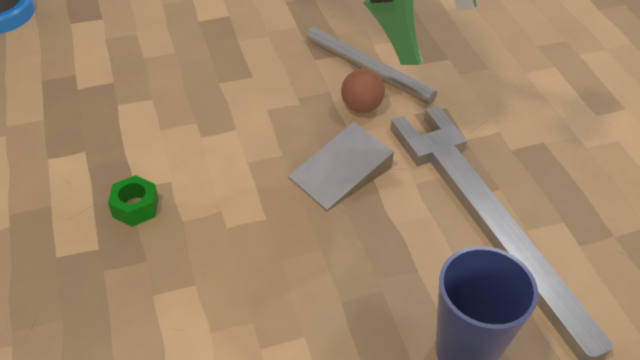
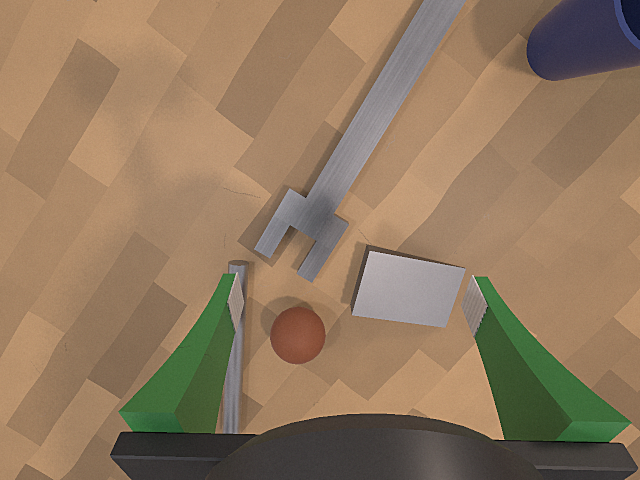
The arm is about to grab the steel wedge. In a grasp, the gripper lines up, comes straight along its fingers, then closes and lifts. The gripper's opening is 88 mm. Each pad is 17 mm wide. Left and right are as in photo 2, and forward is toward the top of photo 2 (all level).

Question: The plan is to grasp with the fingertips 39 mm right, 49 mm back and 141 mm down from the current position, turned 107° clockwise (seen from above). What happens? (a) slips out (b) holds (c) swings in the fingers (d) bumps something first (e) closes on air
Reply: b
